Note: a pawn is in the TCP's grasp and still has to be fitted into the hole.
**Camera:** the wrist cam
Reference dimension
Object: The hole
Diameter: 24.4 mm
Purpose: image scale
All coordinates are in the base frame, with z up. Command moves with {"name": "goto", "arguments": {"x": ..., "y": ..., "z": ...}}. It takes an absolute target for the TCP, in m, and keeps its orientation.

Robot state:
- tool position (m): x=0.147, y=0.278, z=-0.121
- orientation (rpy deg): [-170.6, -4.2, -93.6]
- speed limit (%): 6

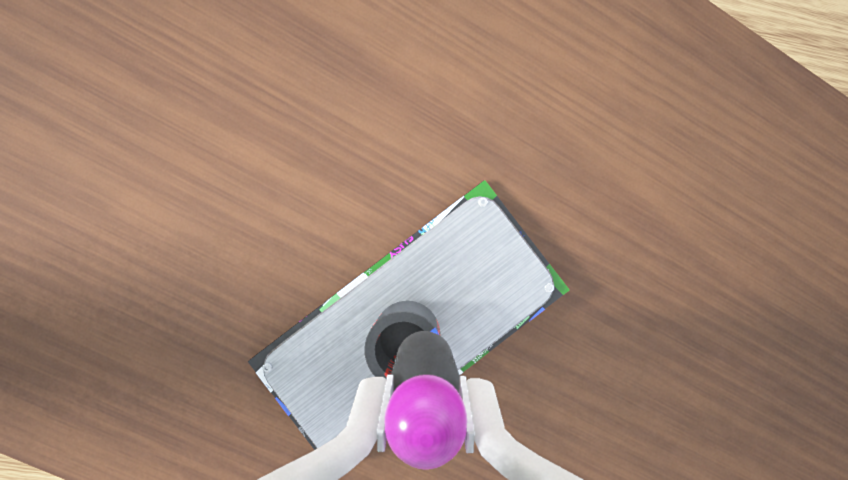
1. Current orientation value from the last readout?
[-170.6, -4.2, -93.6]
